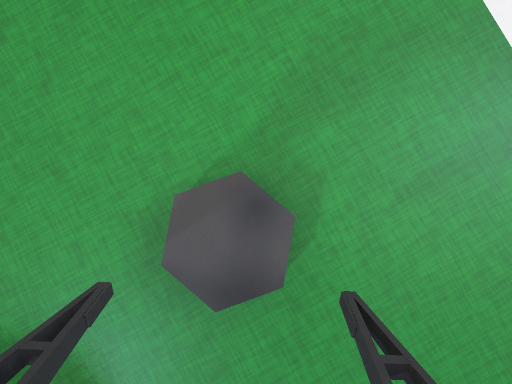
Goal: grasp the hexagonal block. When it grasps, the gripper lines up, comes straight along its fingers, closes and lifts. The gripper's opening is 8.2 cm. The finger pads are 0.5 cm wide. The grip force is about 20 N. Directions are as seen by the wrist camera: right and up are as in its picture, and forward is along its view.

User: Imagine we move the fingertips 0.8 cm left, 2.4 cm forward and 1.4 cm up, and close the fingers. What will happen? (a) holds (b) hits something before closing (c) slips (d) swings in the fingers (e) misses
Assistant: a
